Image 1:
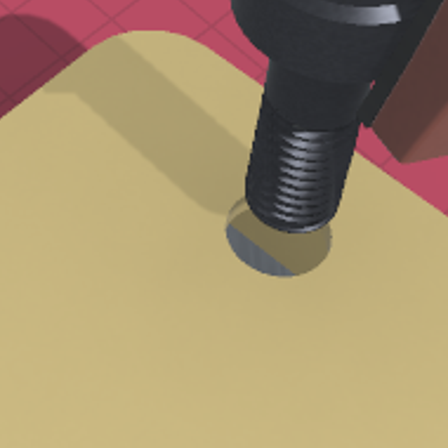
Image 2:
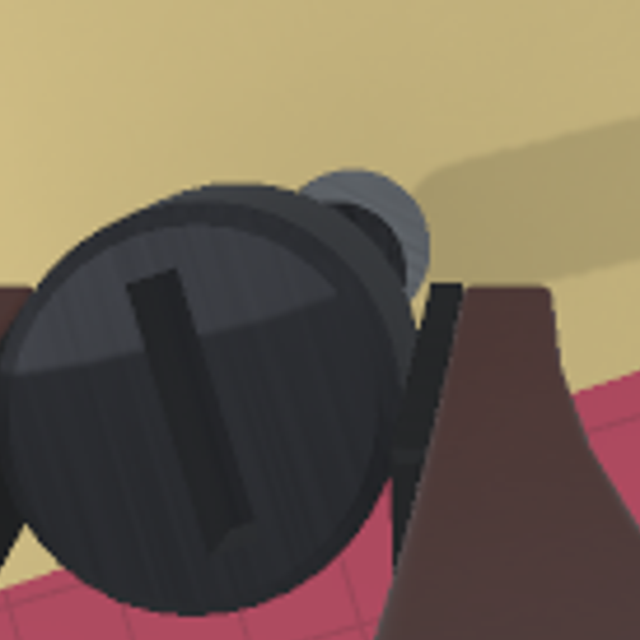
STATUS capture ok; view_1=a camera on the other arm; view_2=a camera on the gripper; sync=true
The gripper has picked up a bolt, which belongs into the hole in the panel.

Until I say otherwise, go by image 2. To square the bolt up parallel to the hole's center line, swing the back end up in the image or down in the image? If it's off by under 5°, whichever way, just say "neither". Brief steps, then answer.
Tip at [336, 272]
30 mm back along its center line: [238, 367]
If it were straight, that would be at [238, 365]
The difference has a component of 1.9 px down in the image
At about 19.91 px/mm, that's 1.9 / 19.91 = 0.1 mm
Its back end leans asin(0.1 / 30) = 0° that way
Answer: neither

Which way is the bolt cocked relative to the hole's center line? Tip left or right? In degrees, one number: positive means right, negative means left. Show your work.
Tip at [336, 272]
30 mm back along its center line: [238, 367]
If it were straight, that would be at [238, 365]
The difference has a component of 0.3 px left
At about 19.53 px/mm, that's 0.3 / 19.53 = 0.0 mm
Its back end leans asin(0.0 / 30) = 0° that way
Answer: 0

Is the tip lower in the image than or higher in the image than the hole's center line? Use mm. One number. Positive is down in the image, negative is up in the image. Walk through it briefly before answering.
Tip at [336, 272], hole at [350, 249]
Gap along the axis ≈ 6.3 mm
Pushed straight in, it lands at [351, 258]
Its miss has a component of 8.9 px down in the image
Scale that way ≈ 14.26 px/mm
Offset = 8.9 / 14.26 = 0.6 mm
Answer: +0.6

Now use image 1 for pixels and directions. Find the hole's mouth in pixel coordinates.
[278, 231]

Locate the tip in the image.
[290, 196]

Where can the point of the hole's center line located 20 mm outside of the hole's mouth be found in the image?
[303, 119]

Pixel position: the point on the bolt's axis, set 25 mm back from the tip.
[327, 42]

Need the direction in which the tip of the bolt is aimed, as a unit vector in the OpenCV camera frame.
[0.05, 0.66, 0.75]

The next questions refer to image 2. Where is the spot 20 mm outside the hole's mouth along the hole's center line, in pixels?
[297, 298]

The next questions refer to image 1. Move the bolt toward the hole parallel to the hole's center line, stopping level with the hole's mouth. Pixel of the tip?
[283, 229]
